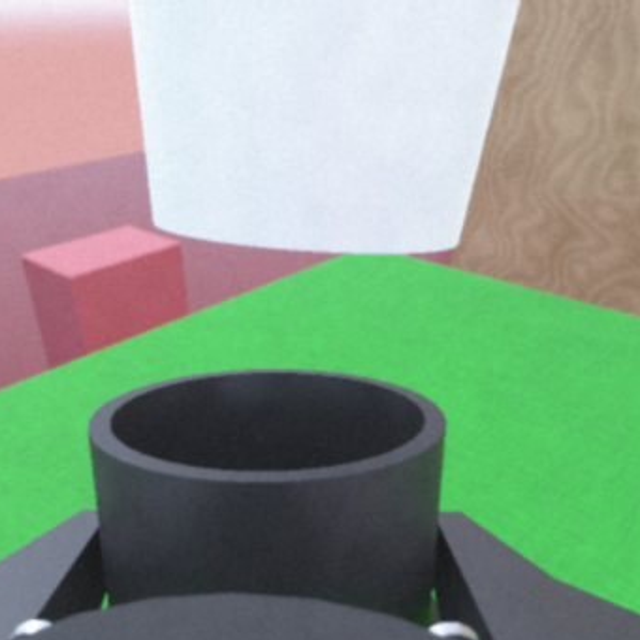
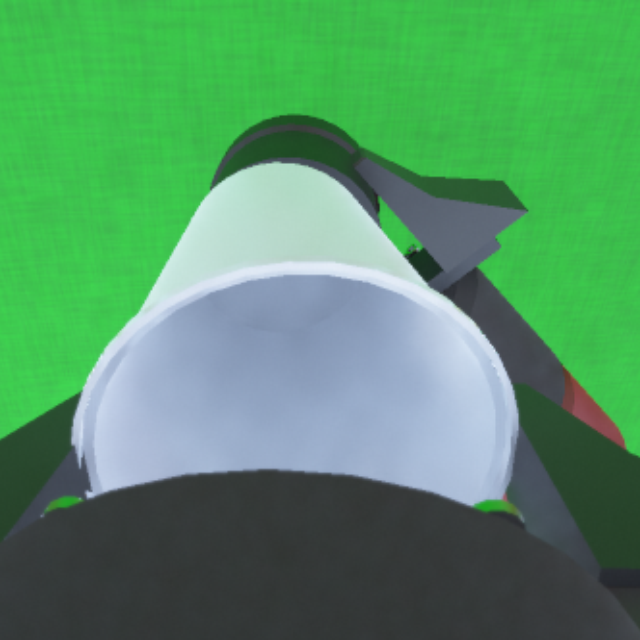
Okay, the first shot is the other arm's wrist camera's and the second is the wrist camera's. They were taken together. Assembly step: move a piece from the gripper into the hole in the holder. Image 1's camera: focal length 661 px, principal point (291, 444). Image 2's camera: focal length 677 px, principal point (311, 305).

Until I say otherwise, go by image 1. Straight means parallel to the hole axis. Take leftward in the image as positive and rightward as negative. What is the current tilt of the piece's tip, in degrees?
4°
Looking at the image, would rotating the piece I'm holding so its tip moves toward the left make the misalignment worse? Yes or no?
Yes
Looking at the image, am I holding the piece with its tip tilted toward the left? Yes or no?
Yes
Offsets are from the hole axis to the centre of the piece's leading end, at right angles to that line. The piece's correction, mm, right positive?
-5.6 mm
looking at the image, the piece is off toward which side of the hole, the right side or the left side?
the right side
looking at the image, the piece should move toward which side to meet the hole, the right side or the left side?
the left side
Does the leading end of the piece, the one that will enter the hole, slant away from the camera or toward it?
away
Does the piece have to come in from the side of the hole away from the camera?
Yes
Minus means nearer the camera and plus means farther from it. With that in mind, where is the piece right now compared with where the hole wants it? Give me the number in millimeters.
+7.6 mm
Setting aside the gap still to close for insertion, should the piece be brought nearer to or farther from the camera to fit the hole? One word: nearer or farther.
nearer
